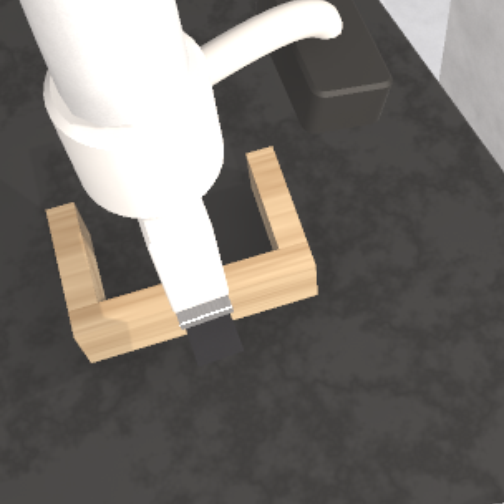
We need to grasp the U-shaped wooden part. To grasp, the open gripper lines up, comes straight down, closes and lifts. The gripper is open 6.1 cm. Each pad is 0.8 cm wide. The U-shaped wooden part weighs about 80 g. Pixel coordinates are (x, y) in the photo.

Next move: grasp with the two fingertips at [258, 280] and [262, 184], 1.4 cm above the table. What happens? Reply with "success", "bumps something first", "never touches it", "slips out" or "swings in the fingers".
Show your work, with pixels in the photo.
Way in: a finger hits the U-shaped wooden part at [261, 266].
Answer: bumps something first
